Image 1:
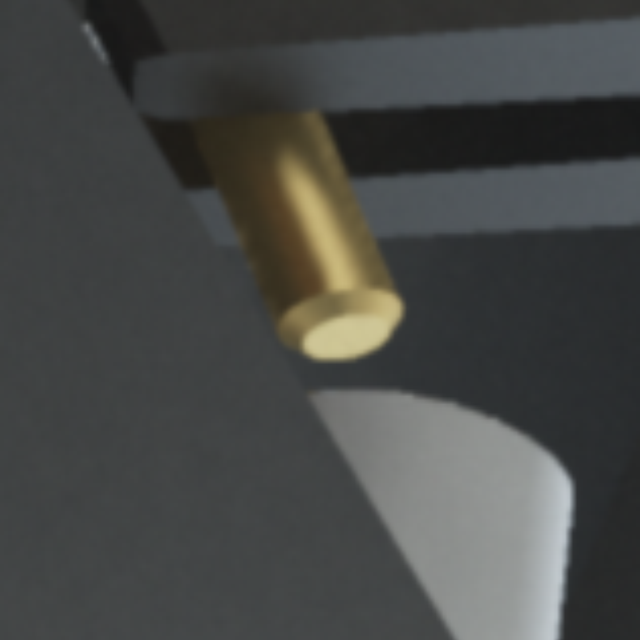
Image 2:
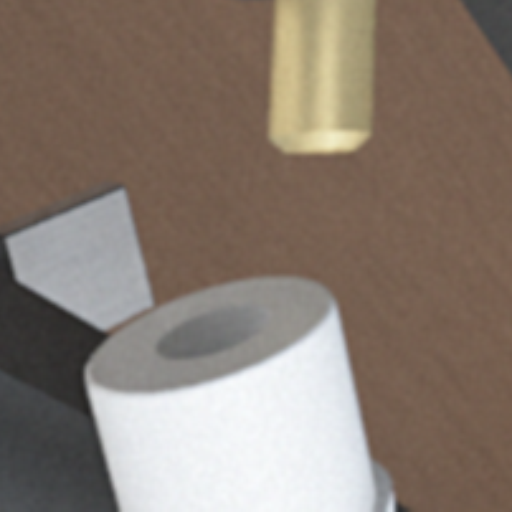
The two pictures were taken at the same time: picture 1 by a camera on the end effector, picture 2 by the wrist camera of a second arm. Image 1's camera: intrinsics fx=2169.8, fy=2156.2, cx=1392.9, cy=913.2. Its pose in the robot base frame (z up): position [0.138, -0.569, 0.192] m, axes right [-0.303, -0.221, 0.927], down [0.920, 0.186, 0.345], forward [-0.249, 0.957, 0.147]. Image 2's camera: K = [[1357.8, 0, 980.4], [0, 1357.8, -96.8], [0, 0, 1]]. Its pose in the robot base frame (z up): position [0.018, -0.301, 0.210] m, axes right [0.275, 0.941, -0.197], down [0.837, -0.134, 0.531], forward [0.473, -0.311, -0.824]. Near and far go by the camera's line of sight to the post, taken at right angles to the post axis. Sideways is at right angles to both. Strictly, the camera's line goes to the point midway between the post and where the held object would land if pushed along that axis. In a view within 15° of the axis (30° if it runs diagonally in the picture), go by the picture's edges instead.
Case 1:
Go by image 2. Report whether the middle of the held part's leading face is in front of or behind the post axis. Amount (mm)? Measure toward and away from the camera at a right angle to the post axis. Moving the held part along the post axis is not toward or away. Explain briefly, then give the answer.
Image 2: leading end at (213, 331), post at (320, 150)
Image 1: leading end at (412, 468), post at (347, 337)
Let g be the gap along the axis, d the offset away from image 2's camera, and s the offset to the right in image 2
s ≈ -8.3 mm
In image 2 it looks 16.6 mm out along the axis: 1.0 g + 0.06 d = 16.6
In image 1 it looks 0.6 mm across the axis (right is positive): -0.72 d - 0.69 s = 0.6
Solving: g = 16.2 mm, d = 7.1 mm
So: 7.1 mm behind

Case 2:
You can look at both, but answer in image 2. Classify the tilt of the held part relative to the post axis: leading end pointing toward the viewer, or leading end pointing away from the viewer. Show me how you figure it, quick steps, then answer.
If it were straight, the held part would be seen about 93° from end-on
It's seen about 115° from end-on
Its tail end leans 115 - 93 = 22° away from the viewer, so its leading end points toward the viewer
So: Toward

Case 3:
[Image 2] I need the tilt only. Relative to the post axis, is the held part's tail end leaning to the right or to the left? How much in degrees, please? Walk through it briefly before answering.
Leading end at (213, 331)
10 mm back along its center line: (235, 423)
If it were straight, that would be at (208, 442)
The difference has a component of 26.4 px to the right
At about 12.1 px/mm, that's 26.4 / 12.1 = 2.2 mm
Its tail end leans asin(2.2 / 10) = 13° that way, so its leading end points to the left
So: 13° right

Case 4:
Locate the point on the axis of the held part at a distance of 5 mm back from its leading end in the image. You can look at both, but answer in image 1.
(403, 531)

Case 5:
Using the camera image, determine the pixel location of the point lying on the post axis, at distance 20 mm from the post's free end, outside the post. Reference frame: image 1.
(446, 574)

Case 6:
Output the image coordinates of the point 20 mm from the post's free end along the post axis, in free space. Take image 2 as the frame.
(312, 368)

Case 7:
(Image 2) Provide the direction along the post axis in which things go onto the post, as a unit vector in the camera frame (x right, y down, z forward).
[-0.07, -0.97, 0.22]

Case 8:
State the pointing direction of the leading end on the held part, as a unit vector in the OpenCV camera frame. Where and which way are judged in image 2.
[-0.08, -0.97, -0.24]

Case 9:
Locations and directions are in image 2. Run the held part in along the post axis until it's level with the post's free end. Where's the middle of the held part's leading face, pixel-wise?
(222, 158)

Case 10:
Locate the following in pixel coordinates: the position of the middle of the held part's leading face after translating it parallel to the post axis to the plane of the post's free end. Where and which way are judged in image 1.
(326, 264)

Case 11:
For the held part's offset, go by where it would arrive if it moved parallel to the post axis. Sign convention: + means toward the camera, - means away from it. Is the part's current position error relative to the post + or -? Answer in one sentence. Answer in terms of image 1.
The error is +.

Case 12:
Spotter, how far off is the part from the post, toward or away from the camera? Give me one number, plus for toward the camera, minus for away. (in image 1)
+10.9 mm
